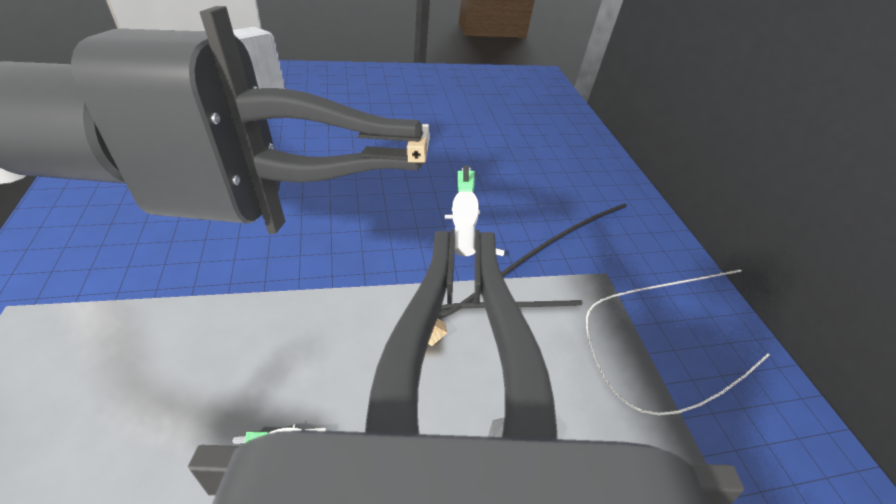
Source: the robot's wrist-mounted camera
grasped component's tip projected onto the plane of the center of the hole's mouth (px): (466, 166)
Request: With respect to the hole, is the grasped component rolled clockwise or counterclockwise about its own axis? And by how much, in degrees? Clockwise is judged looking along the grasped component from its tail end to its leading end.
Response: Can't tell exactly from this view: somewhere between 11° clockwise and 19° counterclockwise. A closer look or another angle would help.
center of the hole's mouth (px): (416, 154)
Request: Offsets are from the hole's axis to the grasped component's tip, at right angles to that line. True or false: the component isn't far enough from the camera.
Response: False
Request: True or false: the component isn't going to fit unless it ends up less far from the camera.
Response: True
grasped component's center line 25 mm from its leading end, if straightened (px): (465, 194)
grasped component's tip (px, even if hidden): (466, 168)
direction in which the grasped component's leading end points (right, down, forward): [0.04, -0.62, 0.79]
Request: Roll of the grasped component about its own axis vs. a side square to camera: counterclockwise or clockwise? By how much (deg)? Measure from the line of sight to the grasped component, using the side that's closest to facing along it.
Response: Can't tell exactly from this view: probably between 19° clockwise and 11° counterclockwise. A closer look or another angle would help.
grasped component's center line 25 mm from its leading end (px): (465, 194)
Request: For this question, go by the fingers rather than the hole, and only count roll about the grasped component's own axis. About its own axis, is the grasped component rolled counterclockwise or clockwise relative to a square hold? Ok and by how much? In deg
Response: Hard to tell from this view: somewhere between 6° clockwise and 25° counterclockwise. A closer look or another angle would help.
